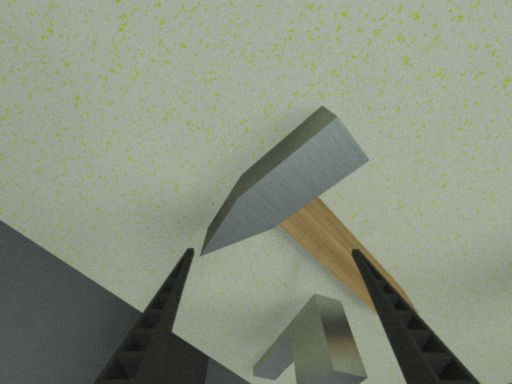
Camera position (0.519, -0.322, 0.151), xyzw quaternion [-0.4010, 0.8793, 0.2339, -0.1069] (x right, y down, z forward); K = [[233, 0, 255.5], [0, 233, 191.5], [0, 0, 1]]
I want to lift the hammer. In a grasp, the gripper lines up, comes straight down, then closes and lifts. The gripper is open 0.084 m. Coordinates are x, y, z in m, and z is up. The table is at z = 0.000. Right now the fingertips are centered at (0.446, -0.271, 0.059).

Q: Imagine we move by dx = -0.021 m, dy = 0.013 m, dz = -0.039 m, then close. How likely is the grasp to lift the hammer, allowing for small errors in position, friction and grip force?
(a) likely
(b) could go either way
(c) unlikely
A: c

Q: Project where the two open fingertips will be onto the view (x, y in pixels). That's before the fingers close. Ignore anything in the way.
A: (216, 237) and (331, 238)

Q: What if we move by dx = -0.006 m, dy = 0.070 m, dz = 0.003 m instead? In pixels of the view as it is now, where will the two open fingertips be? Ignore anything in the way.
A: (125, 313) and (258, 314)

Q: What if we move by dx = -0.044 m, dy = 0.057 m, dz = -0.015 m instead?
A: (193, 306) and (306, 307)

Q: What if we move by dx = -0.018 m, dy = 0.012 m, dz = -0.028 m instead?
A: (212, 244) and (335, 244)

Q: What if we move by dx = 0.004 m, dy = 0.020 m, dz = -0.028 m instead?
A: (178, 231) and (305, 232)

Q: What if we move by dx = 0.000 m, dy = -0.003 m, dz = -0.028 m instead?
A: (208, 216) and (340, 216)

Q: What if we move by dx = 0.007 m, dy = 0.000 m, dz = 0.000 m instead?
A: (184, 243) and (345, 244)
